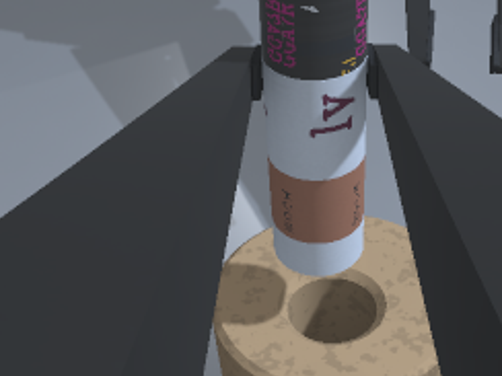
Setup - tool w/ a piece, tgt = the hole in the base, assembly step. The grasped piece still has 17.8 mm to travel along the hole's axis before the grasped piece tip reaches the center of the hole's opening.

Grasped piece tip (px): [318, 245]
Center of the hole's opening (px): [332, 303]
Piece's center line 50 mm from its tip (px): [314, 43]
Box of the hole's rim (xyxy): [287, 272, 377, 337]
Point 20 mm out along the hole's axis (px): [331, 243]
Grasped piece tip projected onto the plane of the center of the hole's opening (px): [319, 299]
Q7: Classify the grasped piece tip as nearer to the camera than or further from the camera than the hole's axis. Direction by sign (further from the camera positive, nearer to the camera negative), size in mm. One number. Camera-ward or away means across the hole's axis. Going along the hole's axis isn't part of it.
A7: +1
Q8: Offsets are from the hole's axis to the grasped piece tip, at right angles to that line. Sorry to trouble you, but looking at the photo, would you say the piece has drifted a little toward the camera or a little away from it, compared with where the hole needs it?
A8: away
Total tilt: 0°
